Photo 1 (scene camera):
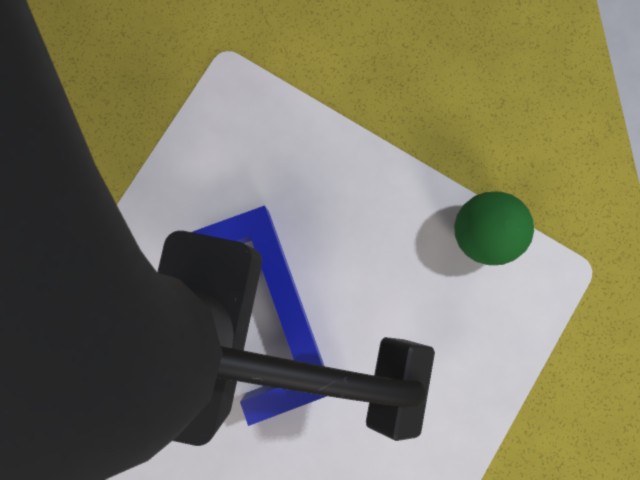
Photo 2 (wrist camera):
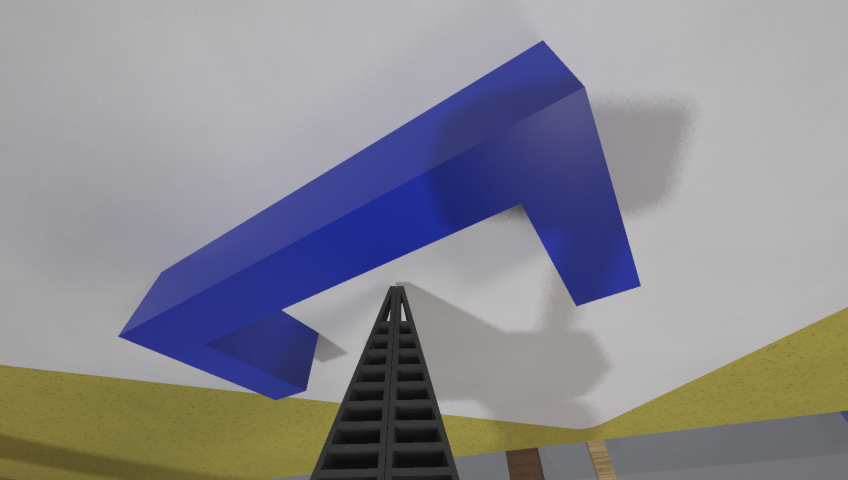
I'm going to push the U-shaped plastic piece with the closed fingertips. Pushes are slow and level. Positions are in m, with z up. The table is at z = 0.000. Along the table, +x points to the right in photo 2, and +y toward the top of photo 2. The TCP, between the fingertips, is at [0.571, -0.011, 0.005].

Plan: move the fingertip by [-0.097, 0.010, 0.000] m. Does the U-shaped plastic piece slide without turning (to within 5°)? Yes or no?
No

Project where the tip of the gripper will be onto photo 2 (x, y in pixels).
[141, 277]

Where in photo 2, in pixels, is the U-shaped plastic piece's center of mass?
[344, 259]

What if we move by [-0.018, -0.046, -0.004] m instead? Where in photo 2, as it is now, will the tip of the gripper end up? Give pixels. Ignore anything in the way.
[366, 339]

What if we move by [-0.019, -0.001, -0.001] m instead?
[350, 291]
